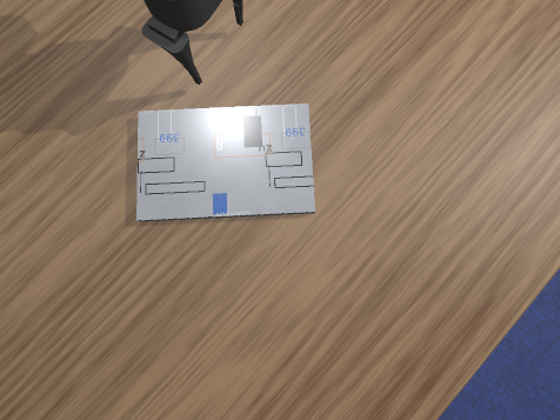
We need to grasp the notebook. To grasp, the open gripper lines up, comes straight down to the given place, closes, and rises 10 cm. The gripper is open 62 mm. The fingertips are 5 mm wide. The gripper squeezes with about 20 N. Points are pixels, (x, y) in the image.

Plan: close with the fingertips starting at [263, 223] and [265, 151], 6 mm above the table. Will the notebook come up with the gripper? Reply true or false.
false
